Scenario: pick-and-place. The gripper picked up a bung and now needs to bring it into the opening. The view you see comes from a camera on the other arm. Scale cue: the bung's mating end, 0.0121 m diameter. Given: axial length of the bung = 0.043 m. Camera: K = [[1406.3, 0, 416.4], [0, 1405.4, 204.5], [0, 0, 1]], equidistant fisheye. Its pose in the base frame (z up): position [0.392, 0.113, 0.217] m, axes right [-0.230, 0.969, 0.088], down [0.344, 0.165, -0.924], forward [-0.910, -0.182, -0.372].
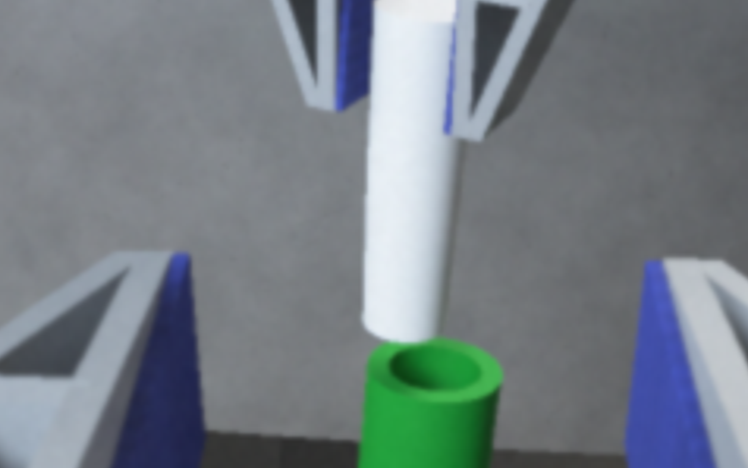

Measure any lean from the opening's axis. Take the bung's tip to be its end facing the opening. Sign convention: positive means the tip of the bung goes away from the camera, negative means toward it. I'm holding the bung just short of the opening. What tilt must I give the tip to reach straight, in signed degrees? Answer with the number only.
-3.3
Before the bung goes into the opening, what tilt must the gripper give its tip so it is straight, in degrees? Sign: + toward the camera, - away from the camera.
+3.3°
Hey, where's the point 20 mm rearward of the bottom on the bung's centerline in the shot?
(415, 181)
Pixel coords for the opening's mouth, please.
(434, 368)
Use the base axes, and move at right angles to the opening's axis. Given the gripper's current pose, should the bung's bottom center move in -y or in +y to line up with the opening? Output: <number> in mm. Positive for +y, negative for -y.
4.5
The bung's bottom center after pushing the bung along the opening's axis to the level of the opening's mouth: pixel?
(400, 364)
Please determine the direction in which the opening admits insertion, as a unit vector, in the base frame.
[0.00, 0.00, -1.00]
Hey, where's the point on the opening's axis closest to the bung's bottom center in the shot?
(439, 324)
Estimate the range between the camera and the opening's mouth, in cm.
18.7 cm
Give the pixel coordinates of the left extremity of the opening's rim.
(387, 363)
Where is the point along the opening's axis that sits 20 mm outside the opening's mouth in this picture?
(449, 229)
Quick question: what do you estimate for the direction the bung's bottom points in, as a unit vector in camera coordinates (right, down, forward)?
[-0.07, 0.90, 0.42]
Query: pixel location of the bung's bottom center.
(404, 321)
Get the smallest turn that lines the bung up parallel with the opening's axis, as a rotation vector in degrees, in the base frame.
[0, -3, 0]
